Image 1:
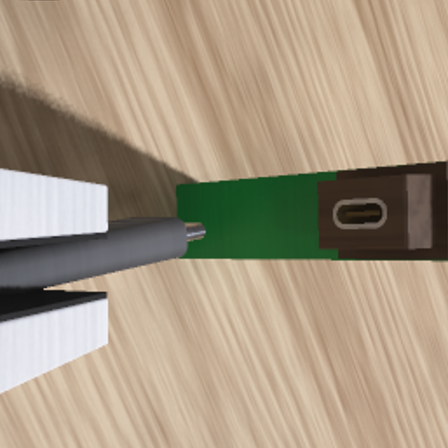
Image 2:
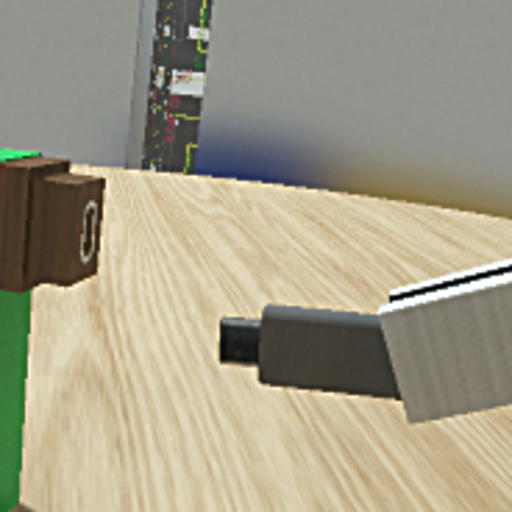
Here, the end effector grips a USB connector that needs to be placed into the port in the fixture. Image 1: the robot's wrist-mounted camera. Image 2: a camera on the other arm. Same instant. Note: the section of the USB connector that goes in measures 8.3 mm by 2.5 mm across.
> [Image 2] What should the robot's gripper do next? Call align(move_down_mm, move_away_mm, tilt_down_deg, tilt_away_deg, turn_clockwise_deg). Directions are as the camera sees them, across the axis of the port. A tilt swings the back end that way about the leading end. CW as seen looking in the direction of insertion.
align(-13.6, -5.6, 7, -5, -2)
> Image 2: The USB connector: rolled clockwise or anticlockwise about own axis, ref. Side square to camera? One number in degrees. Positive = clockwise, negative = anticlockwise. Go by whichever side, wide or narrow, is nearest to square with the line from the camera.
-14
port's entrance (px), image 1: (359, 213)
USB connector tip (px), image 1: (186, 230)
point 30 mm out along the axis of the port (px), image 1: (227, 217)
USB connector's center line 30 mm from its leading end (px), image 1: (46, 259)
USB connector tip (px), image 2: (220, 340)
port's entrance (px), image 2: (88, 231)
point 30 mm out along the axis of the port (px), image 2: (260, 264)
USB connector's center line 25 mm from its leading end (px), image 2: (369, 355)
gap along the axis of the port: 24.7 mm
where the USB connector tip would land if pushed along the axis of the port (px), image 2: (86, 311)
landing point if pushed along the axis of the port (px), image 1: (290, 226)
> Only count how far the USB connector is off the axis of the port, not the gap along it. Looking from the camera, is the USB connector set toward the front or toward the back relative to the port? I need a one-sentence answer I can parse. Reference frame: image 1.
It is set toward the back.
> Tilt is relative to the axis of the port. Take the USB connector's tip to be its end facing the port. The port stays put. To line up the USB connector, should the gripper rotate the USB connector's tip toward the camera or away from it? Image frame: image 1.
Rotate the tip 6° toward the camera.
